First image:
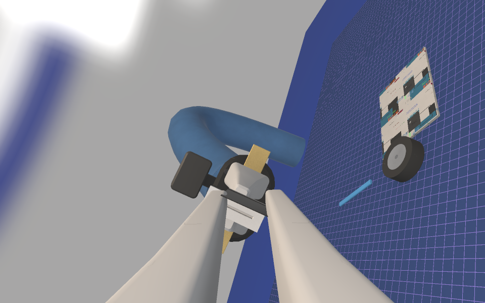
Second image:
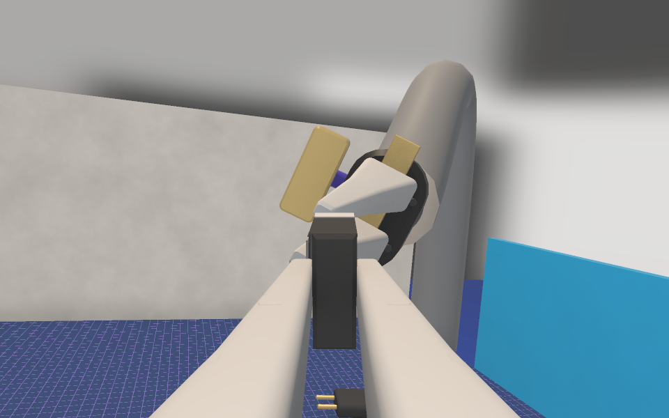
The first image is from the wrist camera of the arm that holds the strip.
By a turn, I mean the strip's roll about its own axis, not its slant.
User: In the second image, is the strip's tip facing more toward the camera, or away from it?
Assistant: toward

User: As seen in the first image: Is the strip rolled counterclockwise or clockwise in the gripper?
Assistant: clockwise

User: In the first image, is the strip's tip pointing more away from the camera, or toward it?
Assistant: away
